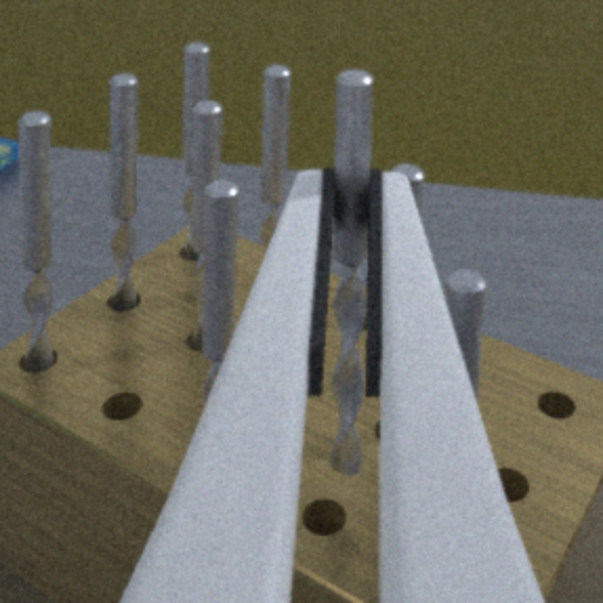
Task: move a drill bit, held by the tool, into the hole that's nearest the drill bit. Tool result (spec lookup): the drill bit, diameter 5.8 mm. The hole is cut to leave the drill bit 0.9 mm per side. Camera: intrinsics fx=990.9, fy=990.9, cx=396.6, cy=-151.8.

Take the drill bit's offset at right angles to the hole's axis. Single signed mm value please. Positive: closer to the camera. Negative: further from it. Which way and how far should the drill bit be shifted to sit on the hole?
2.8
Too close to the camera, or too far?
Too far.
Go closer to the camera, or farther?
Closer.
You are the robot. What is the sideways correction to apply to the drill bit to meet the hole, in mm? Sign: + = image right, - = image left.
-3.3 mm
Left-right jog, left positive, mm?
3.3 mm
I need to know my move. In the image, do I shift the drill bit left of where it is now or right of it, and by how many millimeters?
Left of it, 3.3 mm
